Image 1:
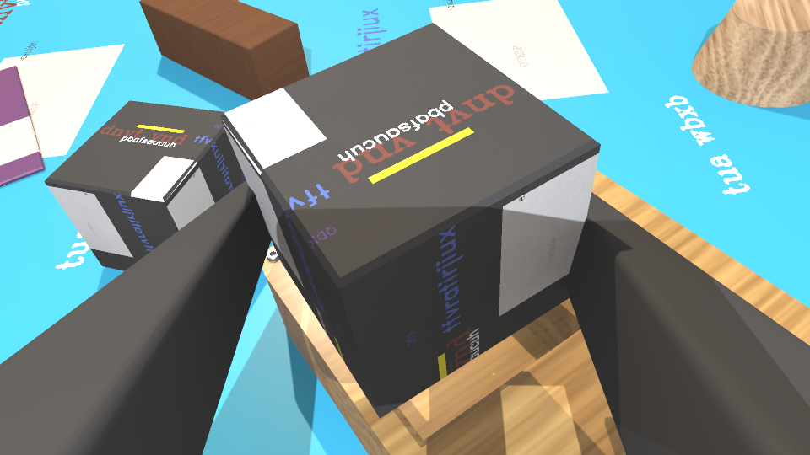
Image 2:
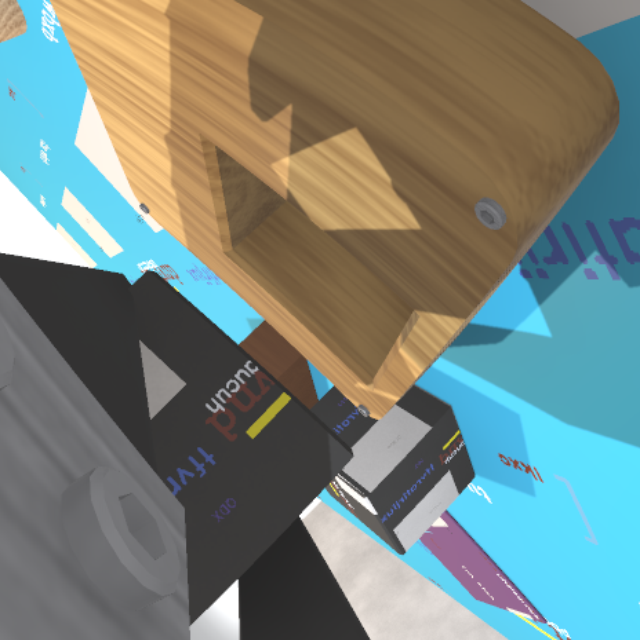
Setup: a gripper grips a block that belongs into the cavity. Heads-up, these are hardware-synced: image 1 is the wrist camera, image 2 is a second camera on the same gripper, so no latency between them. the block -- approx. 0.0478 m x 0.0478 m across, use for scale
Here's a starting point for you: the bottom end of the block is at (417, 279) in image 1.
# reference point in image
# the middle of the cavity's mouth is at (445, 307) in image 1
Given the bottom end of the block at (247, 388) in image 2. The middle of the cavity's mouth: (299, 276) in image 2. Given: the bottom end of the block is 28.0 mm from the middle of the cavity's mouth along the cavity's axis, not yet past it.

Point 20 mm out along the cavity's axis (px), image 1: (441, 259)
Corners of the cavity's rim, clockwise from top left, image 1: (315, 295), (461, 213), (586, 321), (423, 436)
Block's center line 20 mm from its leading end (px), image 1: (409, 221)
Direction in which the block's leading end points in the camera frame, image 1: [0.10, 0.65, 0.75]
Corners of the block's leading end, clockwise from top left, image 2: (155, 271), (352, 449), (314, 476), (177, 348)
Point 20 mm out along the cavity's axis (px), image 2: (237, 334)
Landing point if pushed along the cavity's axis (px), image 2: (340, 298)
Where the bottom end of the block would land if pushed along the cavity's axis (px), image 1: (425, 347)
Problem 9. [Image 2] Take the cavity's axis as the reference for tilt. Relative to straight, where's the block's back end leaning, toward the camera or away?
It's leaning toward the camera.
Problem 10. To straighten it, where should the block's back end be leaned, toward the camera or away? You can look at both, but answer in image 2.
It should be leaned away from the camera.
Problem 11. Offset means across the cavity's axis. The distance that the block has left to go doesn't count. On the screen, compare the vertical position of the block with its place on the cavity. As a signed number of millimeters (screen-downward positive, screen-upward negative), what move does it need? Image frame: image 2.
-10 mm
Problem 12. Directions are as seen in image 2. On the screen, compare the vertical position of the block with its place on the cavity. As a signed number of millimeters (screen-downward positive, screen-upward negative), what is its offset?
+10 mm
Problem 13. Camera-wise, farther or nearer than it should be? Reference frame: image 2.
Nearer
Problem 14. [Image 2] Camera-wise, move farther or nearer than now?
Farther
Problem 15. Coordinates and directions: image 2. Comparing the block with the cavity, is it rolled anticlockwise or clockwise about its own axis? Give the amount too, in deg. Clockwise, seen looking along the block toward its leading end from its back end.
2.8 degrees clockwise
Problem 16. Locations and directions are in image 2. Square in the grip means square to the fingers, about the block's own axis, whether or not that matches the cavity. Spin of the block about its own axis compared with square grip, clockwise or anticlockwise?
Anticlockwise
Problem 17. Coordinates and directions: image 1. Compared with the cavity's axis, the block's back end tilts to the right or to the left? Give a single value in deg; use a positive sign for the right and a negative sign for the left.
-0.7
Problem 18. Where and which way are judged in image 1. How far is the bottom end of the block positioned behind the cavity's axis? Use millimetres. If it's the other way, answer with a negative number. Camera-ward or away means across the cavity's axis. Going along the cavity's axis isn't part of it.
-12
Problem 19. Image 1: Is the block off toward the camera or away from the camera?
toward the camera
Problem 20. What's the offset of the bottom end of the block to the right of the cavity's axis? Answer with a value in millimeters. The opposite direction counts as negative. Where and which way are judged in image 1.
-6
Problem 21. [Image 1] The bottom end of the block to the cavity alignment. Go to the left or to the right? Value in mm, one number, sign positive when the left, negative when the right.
-6
